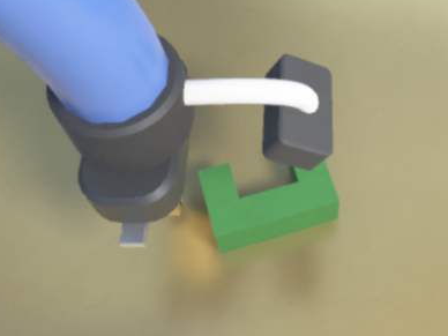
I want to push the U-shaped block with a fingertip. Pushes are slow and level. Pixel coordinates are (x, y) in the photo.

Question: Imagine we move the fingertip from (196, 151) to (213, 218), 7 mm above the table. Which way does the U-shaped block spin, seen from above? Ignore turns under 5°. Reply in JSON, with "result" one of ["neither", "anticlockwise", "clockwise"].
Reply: {"result": "anticlockwise"}

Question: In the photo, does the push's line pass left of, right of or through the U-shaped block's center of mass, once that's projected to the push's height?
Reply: Left of it

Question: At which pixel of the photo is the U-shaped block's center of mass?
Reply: (270, 201)
